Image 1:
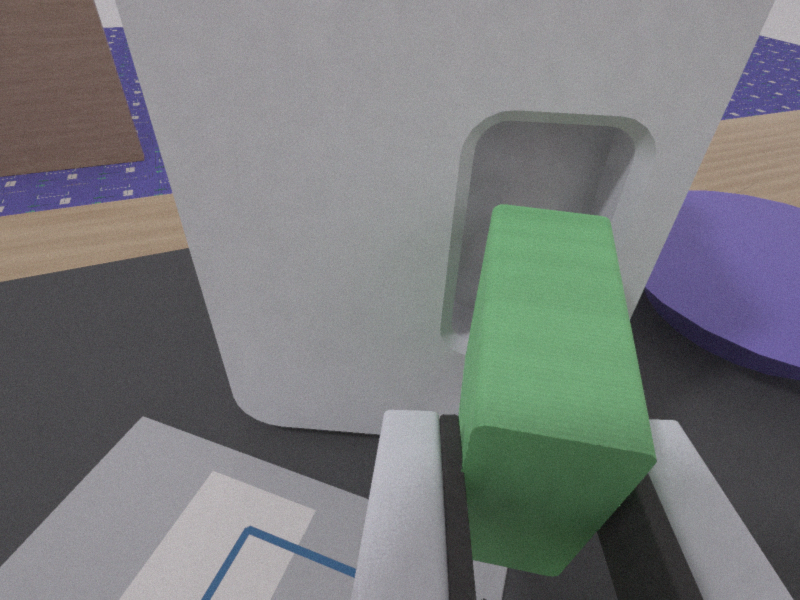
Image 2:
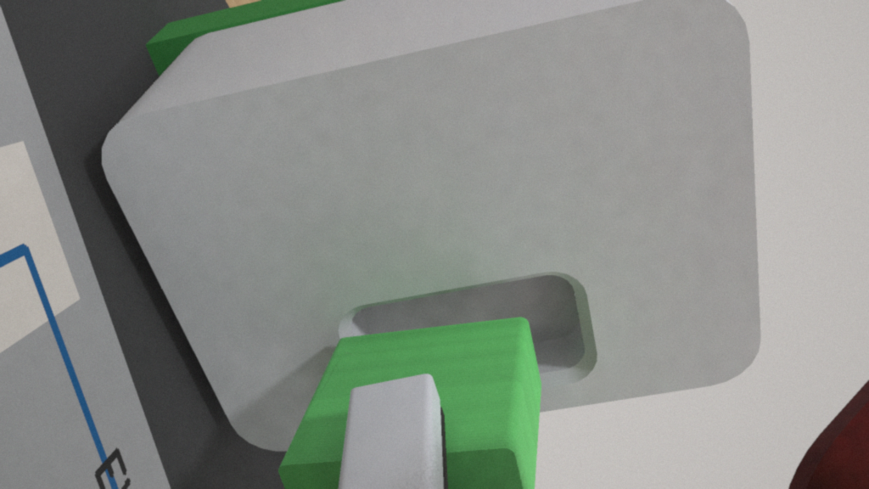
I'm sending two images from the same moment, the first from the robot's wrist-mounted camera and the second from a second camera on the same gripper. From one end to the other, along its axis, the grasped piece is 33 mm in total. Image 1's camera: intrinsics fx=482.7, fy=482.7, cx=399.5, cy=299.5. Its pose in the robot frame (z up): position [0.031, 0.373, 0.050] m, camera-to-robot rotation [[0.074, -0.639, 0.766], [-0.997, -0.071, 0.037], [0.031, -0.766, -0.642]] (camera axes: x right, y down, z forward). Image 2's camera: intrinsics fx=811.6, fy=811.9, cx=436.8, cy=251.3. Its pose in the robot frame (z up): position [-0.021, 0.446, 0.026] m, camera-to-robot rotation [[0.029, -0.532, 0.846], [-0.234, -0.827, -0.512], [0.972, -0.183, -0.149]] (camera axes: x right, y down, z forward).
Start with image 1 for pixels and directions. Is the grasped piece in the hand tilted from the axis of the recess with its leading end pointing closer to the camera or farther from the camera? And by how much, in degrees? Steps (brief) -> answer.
If it were straight, the grasped piece would be seen about 41° from end-on
It's seen about 45° from end-on
Its tail end leans 45 - 41 = 4° farther from the camera, so its leading end points closer to the camera
So: Closer, 4°

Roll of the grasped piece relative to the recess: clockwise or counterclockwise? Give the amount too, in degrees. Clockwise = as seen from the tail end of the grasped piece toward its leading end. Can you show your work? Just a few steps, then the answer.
Across its leading end, its midline runs from x=476, y=294 to x=576, y=309
Matched to the recess, that would run from x=476, y=294 to x=576, y=309
So it's rolled about 0°
So: 0°

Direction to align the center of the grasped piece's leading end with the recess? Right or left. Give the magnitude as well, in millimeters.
Right, 2.1 mm

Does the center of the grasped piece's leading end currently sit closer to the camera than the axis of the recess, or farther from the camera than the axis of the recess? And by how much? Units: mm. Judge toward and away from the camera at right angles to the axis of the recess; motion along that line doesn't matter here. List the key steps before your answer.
Image 1: leading end at x=526, y=301, recess at x=531, y=259
Image 2: leading end at x=439, y=363, recess at x=468, y=345
Let g be the gap along the axis, d the offset away from image 1's camera, and s the offset to the right in image 1
s ≈ -2.1 mm
In image 1 it looks 6.2 mm out along the axis: 0.59 g + 0.81 d + 0.02 s = 6.2
In image 2 it looks -5.2 mm across the axis (right is positive): -0.84 d + 0.54 s = -5.2
Solving: g = 3.9 mm, d = 4.8 mm
So: Farther, 4.8 mm

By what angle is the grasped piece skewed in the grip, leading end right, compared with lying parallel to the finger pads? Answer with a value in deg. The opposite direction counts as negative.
9

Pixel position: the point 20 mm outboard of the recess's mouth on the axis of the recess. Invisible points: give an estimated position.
x=553, y=352

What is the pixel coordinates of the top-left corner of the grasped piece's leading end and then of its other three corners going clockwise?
x=493, y=202, x=614, y=217, x=549, y=374, x=464, y=360

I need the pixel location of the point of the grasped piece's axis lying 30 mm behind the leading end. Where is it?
x=524, y=489

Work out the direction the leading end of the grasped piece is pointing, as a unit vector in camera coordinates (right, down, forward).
[0.19, -0.70, 0.69]

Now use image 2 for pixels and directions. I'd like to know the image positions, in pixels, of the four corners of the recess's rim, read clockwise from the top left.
x=343, y=318, x=571, y=277, x=589, y=372, x=376, y=406

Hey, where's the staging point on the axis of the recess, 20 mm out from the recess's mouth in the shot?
x=468, y=425

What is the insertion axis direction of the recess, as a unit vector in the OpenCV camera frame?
[0.03, -0.53, 0.85]

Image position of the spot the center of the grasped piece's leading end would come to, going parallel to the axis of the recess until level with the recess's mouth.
x=439, y=349

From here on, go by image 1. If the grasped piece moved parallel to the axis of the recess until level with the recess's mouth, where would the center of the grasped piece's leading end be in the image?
x=522, y=285
